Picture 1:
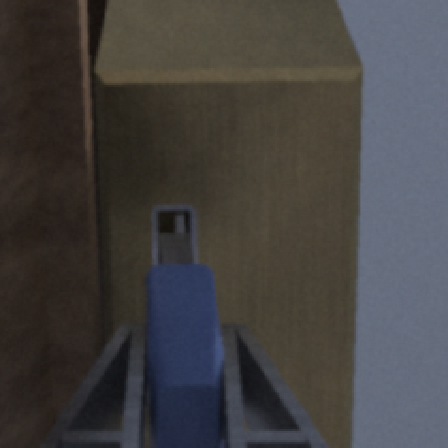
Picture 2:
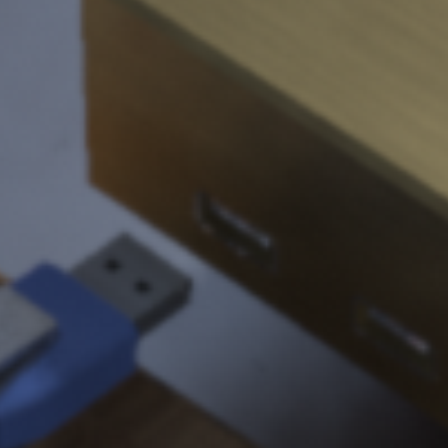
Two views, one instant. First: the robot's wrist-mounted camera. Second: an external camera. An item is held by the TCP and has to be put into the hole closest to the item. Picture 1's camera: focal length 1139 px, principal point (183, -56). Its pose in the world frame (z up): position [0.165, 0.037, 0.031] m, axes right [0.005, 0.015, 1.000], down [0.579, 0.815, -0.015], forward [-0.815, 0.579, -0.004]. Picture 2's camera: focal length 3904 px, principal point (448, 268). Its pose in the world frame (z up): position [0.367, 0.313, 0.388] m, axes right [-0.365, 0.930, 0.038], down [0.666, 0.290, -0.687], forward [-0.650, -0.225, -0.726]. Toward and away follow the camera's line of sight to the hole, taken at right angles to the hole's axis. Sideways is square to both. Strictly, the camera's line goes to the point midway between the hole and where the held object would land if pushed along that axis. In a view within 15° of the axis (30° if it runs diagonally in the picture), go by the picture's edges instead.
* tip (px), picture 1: (175, 270)
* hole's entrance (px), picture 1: (174, 246)
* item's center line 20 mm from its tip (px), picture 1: (182, 356)
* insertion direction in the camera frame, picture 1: [0.00, -0.27, 0.96]
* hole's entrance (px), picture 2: (236, 232)
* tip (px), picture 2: (158, 266)
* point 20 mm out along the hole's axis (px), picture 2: (126, 316)
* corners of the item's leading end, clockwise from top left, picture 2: (124, 229), (193, 278), (192, 303), (124, 254)
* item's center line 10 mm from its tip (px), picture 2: (102, 306)
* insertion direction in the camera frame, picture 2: [0.66, -0.53, 0.54]
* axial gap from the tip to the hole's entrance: 11.2 mm
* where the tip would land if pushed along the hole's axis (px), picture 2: (219, 219)
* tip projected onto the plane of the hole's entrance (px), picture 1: (175, 229)
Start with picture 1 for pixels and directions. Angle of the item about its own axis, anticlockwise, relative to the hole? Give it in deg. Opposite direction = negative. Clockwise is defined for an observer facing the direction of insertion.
-1
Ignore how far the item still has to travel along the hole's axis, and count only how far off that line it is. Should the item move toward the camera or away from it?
away
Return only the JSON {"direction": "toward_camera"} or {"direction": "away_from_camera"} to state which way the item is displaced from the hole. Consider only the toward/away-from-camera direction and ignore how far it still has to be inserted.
{"direction": "toward_camera"}
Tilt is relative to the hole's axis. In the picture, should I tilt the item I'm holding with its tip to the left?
No
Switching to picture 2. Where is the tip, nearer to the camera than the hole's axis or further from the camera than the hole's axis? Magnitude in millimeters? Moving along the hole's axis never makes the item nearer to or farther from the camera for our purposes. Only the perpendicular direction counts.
further, 1.4 mm
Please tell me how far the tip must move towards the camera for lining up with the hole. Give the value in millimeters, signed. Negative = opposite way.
1.4
